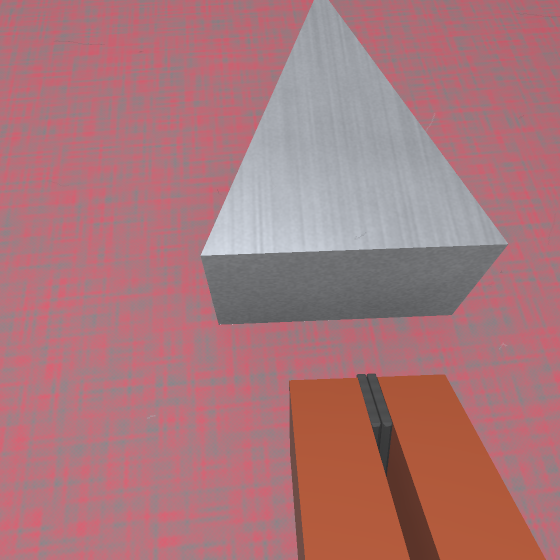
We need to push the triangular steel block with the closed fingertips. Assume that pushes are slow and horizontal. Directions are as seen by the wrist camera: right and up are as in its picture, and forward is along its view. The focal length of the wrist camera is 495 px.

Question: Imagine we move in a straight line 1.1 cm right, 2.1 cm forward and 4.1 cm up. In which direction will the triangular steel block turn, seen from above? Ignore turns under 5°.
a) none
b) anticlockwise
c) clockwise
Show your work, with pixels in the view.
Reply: The push goes from (363, 409) to (392, 220).
In the view, it goes mostly up.
The center of mass is at (332, 191). Projected to the push's height, it's at (334, 180).
The push's line passes right of the center of mass.
Pushing up, right of the center of mass, turns it counterclockwise.
Answer: b

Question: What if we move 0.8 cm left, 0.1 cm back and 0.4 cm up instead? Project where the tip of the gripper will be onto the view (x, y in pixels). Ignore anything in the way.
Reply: (325, 392)

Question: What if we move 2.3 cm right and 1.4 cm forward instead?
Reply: (453, 393)
